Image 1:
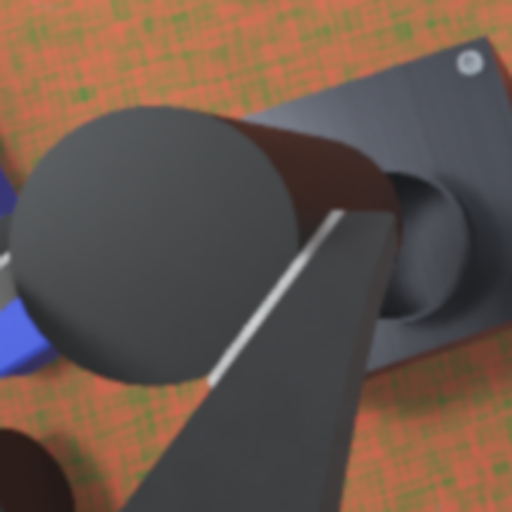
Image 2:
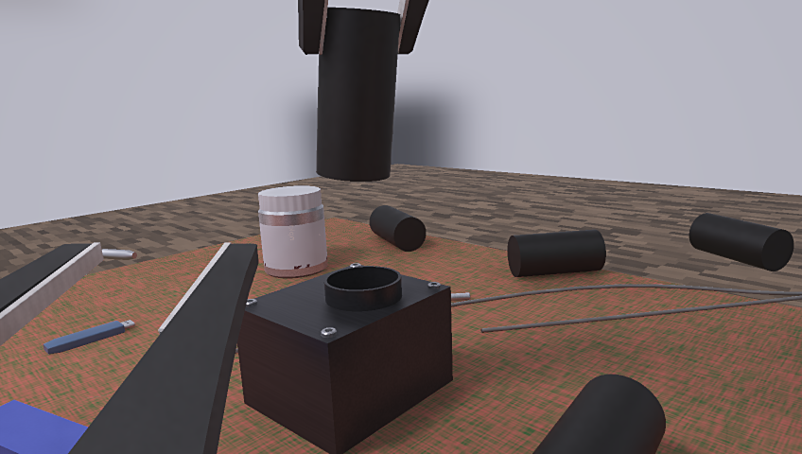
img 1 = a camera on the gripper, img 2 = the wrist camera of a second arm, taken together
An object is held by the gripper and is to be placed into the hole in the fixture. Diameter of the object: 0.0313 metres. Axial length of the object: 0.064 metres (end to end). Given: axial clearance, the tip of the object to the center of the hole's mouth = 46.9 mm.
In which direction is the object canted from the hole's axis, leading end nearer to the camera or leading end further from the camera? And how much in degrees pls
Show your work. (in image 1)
If it were straight, the object would be seen about 19° from end-on
It's seen about 15° from end-on
Its tail end leans 19 - 15 = 4° nearer to the camera, so its leading end points further from the camera
Answer: Further, 4°
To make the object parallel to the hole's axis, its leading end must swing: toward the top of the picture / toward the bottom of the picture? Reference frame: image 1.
Down
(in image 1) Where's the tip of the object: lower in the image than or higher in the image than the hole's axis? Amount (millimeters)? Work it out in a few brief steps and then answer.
Leading end at [310, 227], hole at [389, 245]
Gap along the axis ≈ 46.9 mm
Pushed straight in, it lands at [382, 246]
Its miss has a component of 2.8 px toward the bottom of the picture
Scale that way ≈ 4.69 px/mm
Offset = 2.8 / 4.69 = 0.6 mm
Answer: Lower, 0.6 mm
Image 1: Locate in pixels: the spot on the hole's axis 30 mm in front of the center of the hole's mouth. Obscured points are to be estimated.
[348, 234]
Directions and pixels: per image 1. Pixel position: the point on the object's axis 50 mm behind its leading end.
[202, 240]
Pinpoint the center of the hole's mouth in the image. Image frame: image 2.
[362, 277]
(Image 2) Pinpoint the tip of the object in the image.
[353, 173]
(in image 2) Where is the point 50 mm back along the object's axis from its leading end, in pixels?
[358, 49]
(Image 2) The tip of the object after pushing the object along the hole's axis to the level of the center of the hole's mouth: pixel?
[359, 278]
